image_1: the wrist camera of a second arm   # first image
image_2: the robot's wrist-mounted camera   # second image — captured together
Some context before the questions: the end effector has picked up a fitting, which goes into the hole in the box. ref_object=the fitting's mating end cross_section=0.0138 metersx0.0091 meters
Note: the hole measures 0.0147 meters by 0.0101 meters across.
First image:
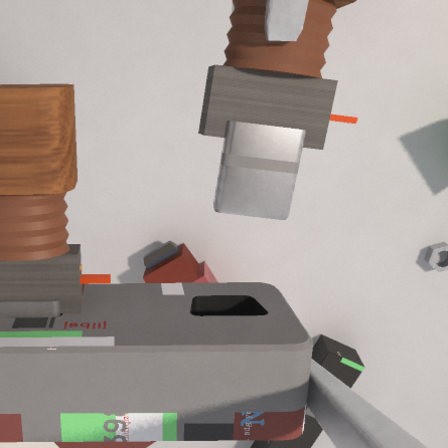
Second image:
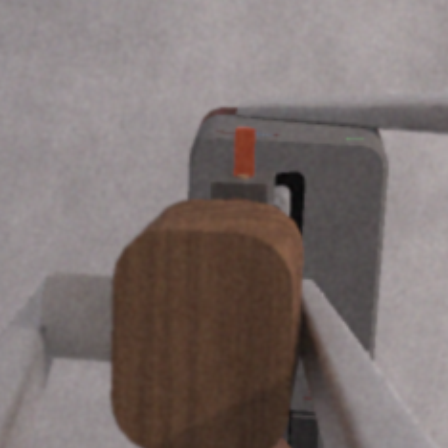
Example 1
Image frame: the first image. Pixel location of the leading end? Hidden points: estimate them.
(246, 212)
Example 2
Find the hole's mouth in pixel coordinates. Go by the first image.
(226, 305)
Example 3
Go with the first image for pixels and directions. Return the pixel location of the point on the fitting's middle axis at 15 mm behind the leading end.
(261, 130)
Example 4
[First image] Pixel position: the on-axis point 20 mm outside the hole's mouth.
(231, 205)
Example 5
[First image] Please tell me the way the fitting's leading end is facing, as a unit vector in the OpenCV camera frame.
[-0.12, 0.95, 0.28]
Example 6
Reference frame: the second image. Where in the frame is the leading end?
(256, 233)
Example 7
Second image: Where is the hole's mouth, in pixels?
(270, 215)
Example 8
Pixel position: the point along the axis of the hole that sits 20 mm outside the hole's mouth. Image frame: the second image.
(267, 259)
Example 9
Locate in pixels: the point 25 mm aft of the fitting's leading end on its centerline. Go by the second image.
(236, 273)
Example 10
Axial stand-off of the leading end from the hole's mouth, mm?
18 mm
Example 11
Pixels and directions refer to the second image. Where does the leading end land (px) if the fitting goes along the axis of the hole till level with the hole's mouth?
(260, 195)
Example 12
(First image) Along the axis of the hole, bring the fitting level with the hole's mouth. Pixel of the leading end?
(240, 301)
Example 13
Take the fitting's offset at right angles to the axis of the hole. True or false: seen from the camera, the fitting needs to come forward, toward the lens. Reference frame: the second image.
False
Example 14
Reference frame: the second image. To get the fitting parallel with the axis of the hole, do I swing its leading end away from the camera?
no
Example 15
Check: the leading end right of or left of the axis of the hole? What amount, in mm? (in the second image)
left, 2 mm
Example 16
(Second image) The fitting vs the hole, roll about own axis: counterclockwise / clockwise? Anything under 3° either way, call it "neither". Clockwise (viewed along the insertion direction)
neither
